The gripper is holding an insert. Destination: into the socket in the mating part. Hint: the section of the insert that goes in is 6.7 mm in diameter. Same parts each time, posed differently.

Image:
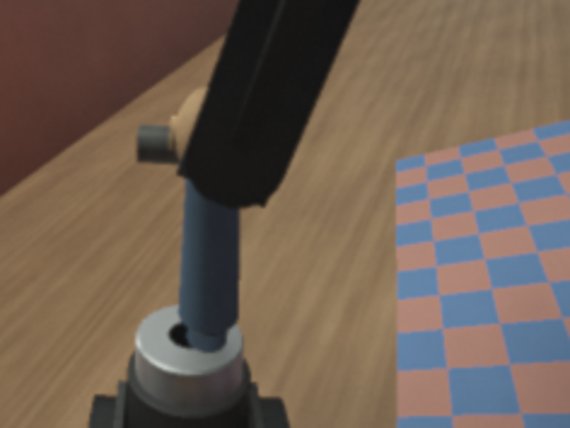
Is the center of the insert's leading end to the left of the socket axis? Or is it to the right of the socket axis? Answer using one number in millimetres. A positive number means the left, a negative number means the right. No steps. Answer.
-3.0
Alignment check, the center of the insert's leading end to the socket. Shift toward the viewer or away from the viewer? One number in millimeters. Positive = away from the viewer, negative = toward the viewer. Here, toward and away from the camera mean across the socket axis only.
1.5
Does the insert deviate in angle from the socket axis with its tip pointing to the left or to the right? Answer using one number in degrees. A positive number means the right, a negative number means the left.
0
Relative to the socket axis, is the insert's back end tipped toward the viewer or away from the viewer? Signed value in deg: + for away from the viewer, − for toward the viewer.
-5

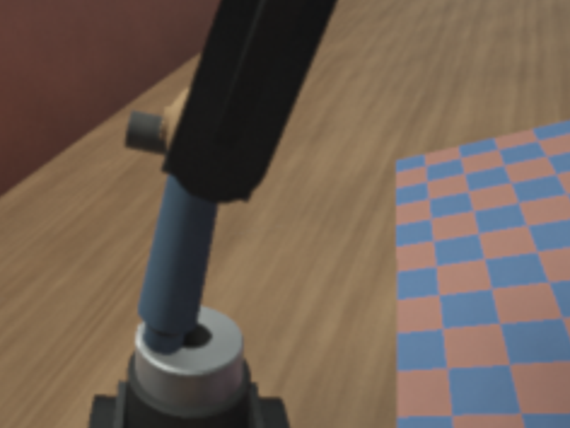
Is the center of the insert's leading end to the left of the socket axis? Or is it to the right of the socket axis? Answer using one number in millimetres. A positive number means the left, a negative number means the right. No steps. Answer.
4.7
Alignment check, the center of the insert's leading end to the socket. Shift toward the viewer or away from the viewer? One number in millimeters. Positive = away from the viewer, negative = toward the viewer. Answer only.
3.7
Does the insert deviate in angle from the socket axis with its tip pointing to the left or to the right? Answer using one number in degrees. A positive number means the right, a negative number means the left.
-9
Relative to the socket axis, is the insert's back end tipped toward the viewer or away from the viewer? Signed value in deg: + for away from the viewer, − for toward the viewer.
-1

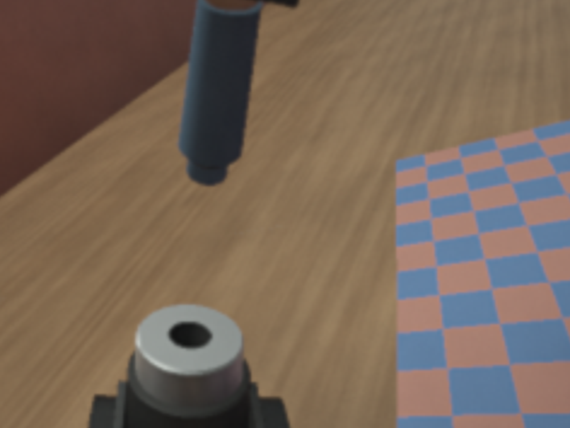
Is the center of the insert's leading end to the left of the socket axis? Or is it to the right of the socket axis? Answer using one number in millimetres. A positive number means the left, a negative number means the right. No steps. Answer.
-1.9
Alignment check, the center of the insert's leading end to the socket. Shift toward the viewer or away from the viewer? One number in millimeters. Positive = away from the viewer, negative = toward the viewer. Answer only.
0.2
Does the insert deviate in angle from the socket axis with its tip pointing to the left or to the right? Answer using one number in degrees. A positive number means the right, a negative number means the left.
-4
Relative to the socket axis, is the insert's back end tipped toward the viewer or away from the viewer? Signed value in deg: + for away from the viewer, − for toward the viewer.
-20

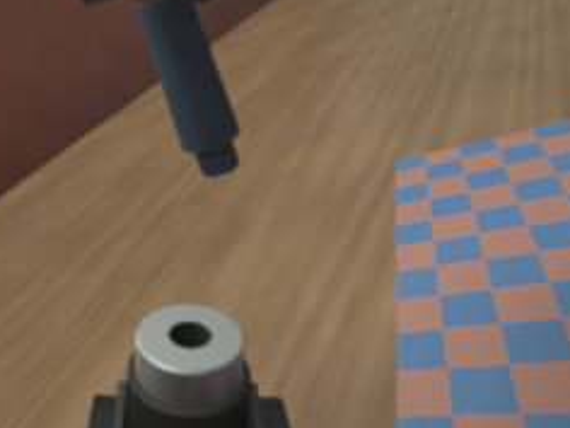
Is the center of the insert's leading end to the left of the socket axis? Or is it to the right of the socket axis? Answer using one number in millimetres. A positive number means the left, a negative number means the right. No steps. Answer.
-4.2
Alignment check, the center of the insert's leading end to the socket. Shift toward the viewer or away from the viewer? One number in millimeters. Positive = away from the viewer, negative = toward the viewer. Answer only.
-2.8
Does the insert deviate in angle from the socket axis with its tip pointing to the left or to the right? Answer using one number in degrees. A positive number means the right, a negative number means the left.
20
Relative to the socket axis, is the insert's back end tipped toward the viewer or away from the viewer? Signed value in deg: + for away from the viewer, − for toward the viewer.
-4

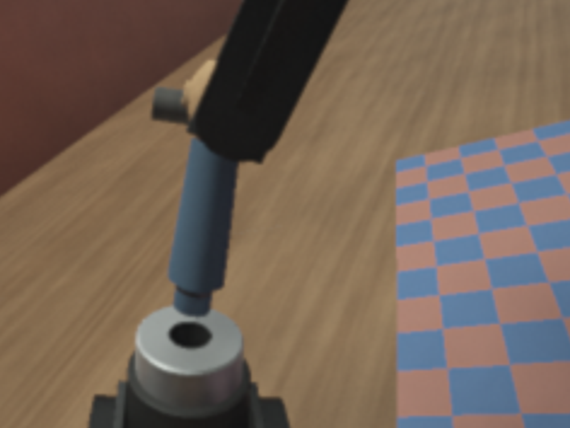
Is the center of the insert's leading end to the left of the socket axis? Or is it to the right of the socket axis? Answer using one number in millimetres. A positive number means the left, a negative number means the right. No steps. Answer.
-0.1
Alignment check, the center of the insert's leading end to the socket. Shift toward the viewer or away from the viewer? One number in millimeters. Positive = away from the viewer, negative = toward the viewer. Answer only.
-2.6
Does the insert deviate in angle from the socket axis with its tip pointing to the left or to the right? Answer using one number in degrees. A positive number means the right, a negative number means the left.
-6
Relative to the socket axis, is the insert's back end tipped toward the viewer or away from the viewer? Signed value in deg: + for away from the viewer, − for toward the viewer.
7

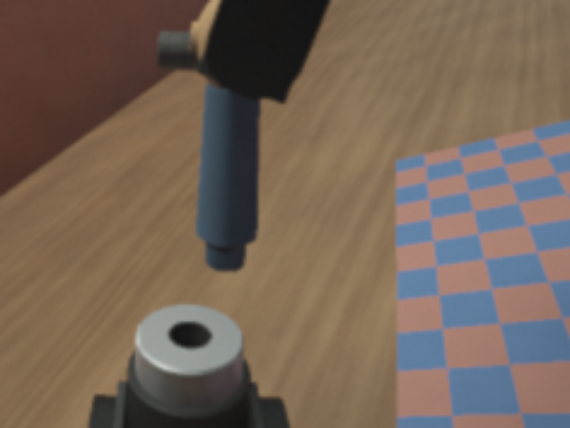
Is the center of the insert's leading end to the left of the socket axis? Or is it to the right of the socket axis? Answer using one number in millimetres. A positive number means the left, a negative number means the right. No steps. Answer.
-5.4
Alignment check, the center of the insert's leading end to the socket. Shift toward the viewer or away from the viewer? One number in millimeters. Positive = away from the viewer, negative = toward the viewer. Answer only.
0.3
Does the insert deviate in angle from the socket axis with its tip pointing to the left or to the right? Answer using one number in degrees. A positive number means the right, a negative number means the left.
0
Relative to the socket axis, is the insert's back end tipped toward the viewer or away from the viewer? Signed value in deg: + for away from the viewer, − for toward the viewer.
0

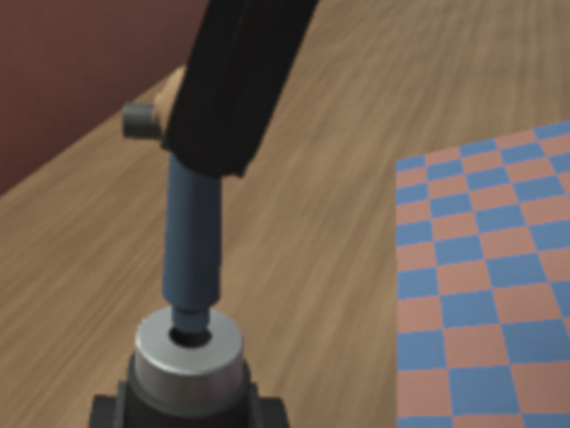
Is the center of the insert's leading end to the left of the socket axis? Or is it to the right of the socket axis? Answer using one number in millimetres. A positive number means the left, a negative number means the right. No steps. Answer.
0.0
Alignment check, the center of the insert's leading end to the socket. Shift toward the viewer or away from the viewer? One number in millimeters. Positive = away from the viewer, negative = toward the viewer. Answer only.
0.0
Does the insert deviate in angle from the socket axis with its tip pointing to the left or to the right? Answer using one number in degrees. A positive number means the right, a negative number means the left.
0
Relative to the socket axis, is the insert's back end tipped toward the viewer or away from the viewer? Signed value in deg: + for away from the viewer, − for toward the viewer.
0

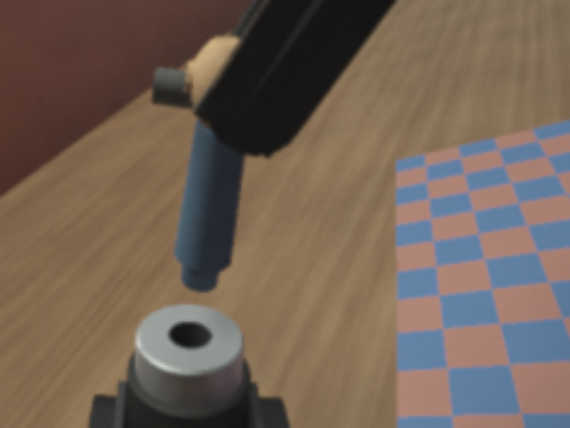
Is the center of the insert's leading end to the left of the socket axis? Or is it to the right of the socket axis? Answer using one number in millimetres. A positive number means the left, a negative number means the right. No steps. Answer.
-1.3
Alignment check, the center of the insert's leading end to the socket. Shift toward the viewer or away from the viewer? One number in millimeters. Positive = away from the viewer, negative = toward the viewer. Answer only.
-4.4
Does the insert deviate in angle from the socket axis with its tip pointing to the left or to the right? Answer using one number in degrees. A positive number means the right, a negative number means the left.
-5
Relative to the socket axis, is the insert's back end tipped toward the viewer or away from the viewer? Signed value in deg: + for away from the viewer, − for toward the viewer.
-7
